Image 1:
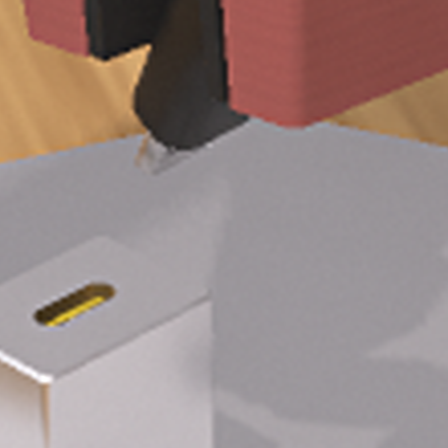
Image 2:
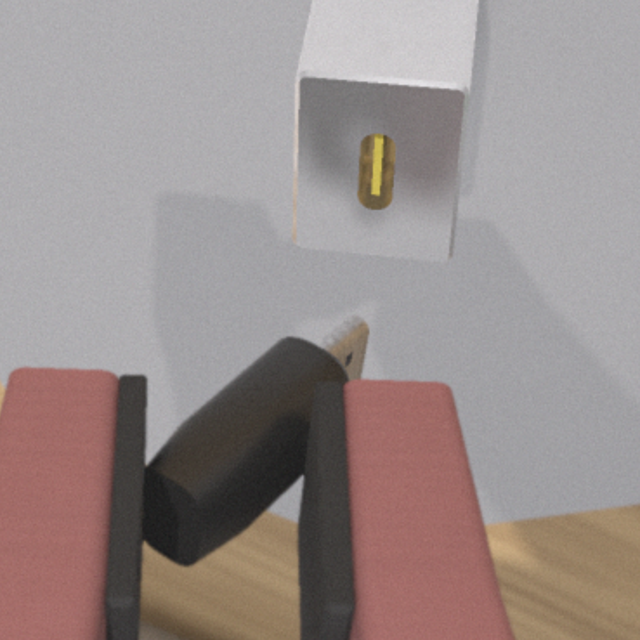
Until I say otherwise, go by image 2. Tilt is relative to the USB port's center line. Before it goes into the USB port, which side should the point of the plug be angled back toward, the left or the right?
It should be angled back toward the left.
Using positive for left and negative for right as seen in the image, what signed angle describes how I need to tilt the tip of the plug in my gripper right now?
28°
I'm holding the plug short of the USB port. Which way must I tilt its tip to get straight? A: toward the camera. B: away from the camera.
A
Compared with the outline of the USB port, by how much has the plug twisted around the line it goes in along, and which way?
Clockwise, 4°.
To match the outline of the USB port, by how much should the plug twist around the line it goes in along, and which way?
Anticlockwise, 4°.
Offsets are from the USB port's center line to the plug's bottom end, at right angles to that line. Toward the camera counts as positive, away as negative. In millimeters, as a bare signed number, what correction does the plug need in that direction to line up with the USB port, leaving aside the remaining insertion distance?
12.1
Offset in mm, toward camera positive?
-12.1 mm
